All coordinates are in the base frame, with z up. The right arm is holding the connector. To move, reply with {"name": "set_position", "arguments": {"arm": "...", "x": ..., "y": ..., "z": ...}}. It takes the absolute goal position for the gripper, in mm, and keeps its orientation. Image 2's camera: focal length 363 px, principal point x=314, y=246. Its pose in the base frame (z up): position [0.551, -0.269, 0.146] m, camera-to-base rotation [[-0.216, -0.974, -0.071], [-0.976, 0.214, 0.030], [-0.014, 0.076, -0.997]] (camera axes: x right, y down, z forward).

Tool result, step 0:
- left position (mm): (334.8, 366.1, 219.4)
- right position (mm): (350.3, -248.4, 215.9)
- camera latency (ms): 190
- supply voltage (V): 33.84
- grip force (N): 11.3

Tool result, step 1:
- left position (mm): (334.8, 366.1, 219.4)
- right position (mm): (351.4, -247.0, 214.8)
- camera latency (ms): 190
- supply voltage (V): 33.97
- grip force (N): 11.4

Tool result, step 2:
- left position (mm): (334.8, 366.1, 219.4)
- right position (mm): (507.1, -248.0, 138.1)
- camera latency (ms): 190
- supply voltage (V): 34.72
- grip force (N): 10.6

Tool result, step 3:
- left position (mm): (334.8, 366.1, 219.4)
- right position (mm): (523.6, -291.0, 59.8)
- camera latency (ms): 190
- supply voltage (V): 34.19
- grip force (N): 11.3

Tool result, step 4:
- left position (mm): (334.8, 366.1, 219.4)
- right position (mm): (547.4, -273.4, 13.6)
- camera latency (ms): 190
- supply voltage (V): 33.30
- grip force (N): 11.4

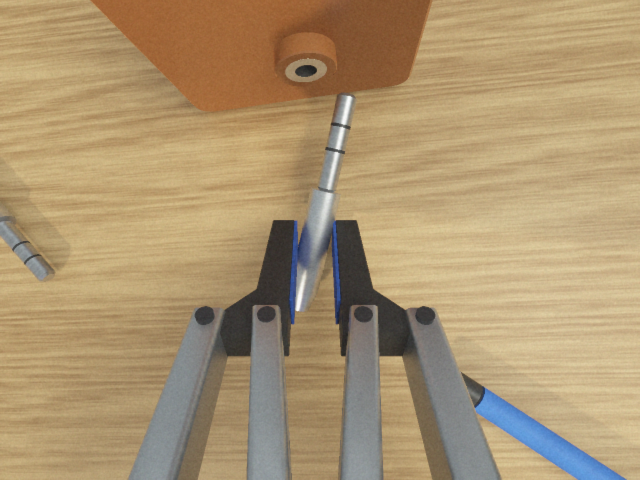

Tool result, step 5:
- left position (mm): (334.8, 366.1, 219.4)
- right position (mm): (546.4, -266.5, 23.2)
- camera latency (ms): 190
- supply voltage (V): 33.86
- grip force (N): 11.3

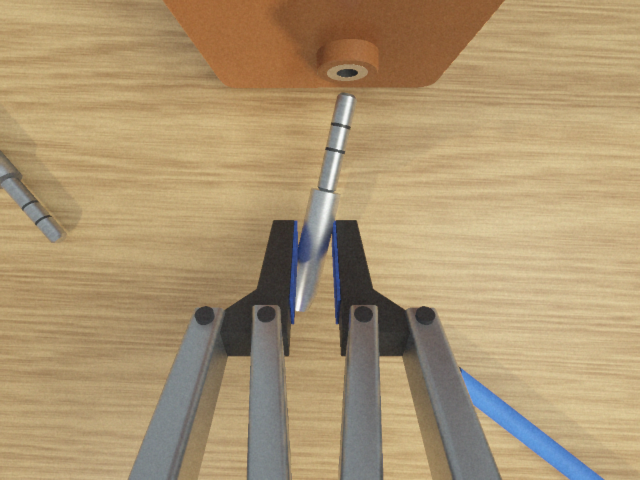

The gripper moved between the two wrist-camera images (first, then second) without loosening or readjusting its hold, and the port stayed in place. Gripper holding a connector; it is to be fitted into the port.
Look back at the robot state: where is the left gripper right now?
(334.8, 366.1, 219.4)
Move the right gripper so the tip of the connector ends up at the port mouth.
{"name": "set_position", "arguments": {"arm": "right", "x": 553.2, "y": -267.9, "z": 21.9}}
